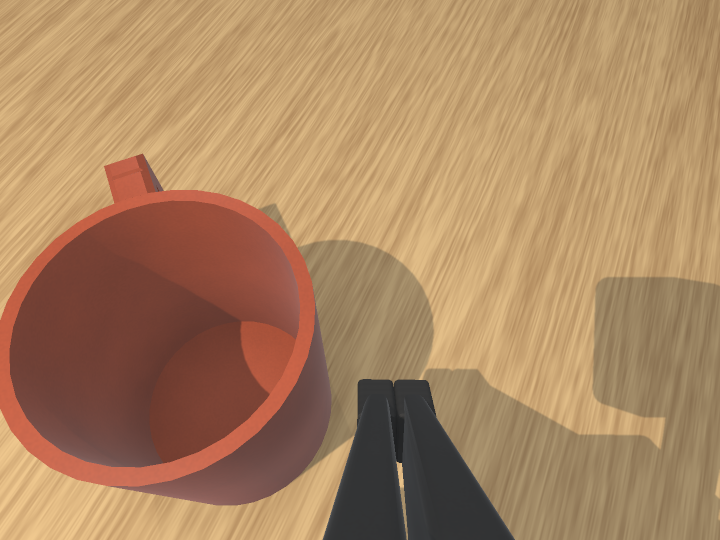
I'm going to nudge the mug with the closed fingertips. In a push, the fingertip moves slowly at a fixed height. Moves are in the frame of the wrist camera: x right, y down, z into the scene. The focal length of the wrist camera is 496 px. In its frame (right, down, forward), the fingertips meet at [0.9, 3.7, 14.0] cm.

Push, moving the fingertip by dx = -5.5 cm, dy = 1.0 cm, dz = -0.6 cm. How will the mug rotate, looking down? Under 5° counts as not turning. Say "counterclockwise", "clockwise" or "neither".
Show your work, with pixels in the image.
The push goes from [392, 402] to [190, 444].
In the image, it goes mostly left.
The center of mass is at [207, 358]. Projected to the push's height, it's at [194, 343].
The push's line passes below the center of mass.
Pushing left, below the center of mass, turns it clockwise.
Answer: clockwise

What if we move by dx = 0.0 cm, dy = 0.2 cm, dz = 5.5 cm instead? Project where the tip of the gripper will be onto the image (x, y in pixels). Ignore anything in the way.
[383, 370]

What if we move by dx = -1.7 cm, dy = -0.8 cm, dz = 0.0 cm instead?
[333, 374]

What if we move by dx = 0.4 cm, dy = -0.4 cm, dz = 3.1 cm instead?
[398, 367]
